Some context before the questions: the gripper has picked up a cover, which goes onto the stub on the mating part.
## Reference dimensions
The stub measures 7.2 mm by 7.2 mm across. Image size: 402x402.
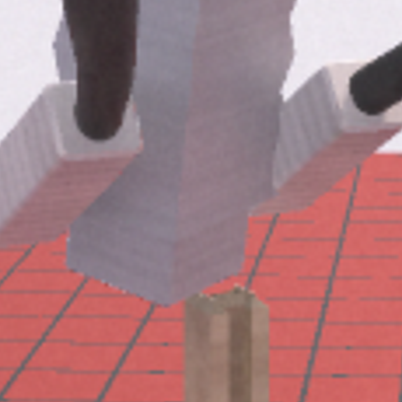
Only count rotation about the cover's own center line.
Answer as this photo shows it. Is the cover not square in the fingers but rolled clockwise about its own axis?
no
